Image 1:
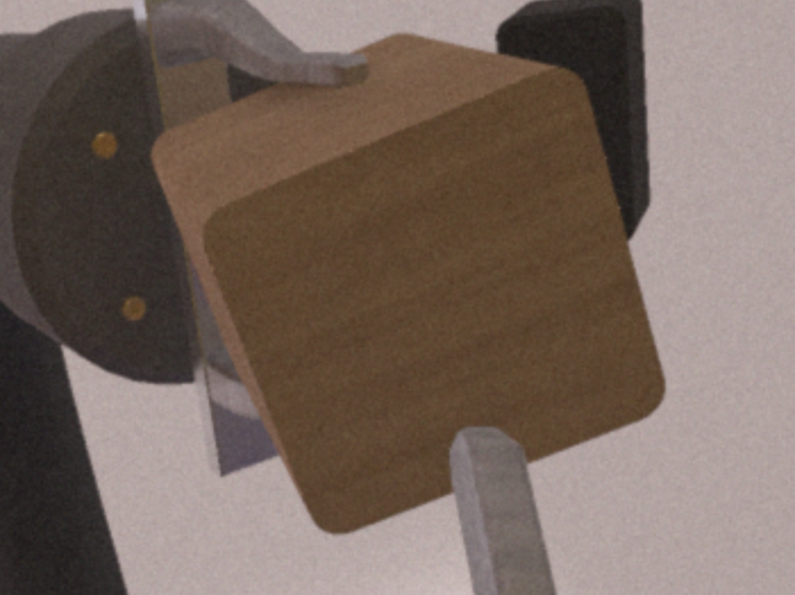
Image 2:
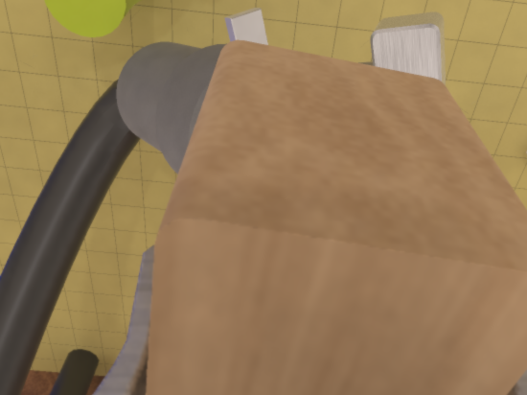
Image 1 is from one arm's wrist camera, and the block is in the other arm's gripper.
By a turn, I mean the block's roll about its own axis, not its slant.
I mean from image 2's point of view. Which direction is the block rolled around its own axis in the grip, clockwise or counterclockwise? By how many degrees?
clockwise, 12 deg
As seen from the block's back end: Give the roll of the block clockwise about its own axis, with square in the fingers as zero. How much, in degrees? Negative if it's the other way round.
12
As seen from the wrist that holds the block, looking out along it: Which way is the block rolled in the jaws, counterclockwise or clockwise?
clockwise
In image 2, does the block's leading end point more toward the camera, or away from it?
away
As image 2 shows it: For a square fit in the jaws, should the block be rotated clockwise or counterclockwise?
counterclockwise
